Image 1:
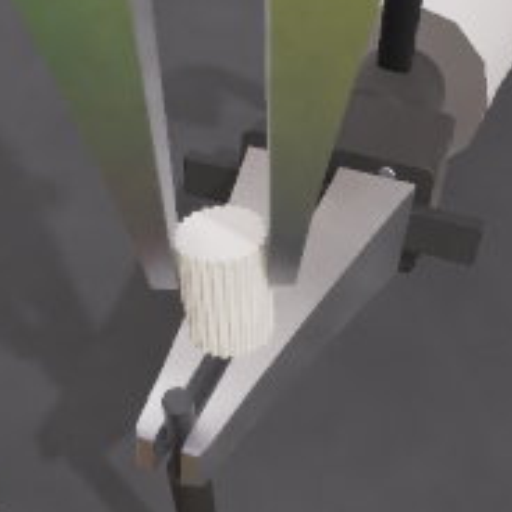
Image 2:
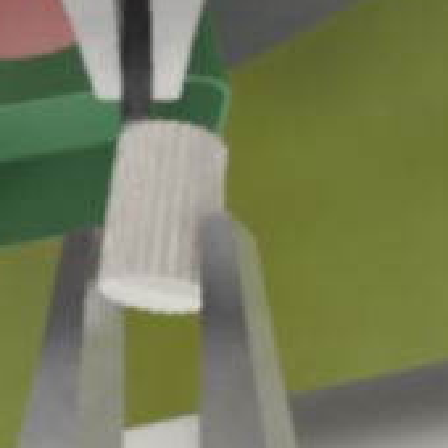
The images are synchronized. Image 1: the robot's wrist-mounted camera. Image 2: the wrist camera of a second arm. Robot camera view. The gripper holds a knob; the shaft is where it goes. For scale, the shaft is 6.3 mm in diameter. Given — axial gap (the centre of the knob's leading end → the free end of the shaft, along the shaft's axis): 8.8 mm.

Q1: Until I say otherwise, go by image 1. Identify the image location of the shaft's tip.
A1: (176, 398)
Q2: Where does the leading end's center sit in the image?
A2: (231, 326)
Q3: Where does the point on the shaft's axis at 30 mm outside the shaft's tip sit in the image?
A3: (160, 302)
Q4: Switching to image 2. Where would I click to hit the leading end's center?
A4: (172, 146)
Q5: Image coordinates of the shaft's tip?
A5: (136, 126)
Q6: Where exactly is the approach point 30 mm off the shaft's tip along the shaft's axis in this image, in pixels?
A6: (132, 299)
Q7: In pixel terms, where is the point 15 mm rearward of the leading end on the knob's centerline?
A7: (162, 237)
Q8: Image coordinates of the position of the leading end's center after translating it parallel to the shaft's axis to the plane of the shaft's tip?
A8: (172, 96)
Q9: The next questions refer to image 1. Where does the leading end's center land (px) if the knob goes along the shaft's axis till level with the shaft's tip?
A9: (233, 352)
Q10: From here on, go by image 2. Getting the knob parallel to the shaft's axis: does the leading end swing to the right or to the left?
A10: Left
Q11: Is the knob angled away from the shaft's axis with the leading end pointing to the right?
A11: Yes
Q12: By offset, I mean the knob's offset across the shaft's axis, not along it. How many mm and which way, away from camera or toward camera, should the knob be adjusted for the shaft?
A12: 13.9 mm away from the camera.
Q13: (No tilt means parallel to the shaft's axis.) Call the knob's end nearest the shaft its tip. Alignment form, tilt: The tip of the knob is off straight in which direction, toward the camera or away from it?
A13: The tip is off straight by 7° away from the camera.
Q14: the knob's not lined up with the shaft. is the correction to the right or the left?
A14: to the left
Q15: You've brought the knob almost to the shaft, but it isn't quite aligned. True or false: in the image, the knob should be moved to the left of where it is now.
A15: True
